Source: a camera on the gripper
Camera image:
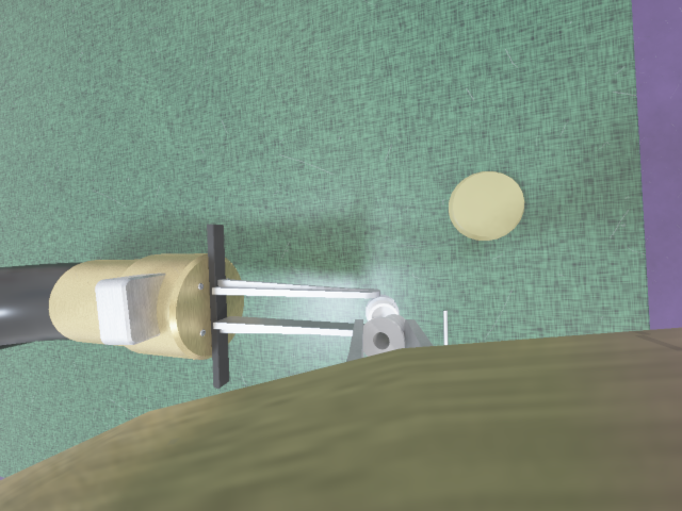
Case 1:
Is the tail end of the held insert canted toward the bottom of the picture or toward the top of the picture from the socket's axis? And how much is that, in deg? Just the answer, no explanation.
1° up

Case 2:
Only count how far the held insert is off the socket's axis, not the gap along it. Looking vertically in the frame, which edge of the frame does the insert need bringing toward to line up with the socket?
The bottom edge

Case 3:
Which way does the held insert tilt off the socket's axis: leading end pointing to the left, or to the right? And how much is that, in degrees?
21° right

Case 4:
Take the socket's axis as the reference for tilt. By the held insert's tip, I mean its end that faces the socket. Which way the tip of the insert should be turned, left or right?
It should be turned to the left.

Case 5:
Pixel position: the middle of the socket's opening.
(383, 318)

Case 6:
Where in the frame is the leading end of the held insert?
(394, 328)

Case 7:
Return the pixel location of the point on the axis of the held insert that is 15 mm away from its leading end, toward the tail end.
(386, 336)

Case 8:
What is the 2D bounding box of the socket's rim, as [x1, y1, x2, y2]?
[371, 306, 396, 330]

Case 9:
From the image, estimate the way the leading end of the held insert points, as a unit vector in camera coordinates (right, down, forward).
[0.43, -0.02, 0.90]

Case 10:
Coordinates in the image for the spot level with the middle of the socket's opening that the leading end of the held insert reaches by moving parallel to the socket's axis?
(389, 314)

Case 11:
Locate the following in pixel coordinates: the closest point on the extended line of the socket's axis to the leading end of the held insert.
(387, 333)
